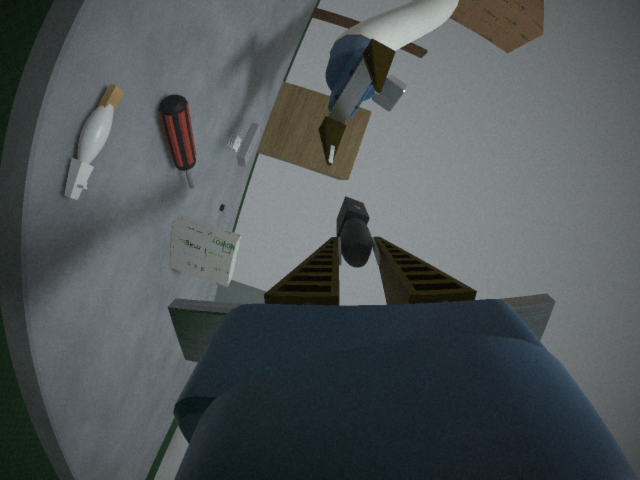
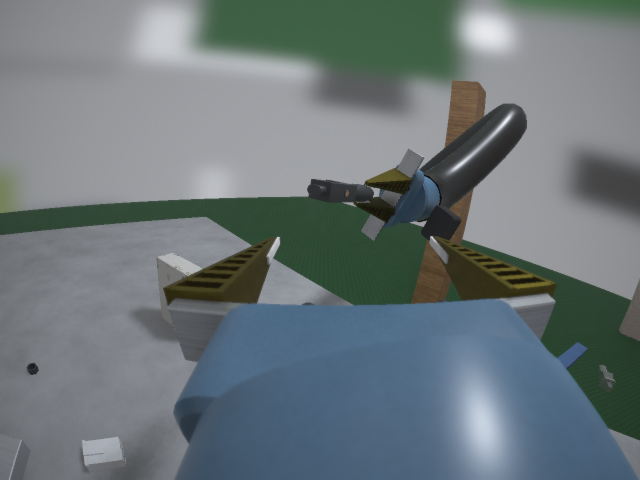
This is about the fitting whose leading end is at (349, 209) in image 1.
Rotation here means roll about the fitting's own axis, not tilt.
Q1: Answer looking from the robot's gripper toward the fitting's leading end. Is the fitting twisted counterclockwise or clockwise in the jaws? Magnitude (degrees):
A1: 20.5° clockwise

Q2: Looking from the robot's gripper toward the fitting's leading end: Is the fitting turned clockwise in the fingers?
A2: Yes

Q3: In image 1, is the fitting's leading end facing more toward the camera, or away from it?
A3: Away

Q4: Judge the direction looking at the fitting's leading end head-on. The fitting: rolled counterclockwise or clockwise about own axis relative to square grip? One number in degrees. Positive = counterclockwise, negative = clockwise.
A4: 20.5

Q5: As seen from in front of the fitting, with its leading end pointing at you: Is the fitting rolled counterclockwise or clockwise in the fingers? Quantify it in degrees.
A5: 20.5° counterclockwise
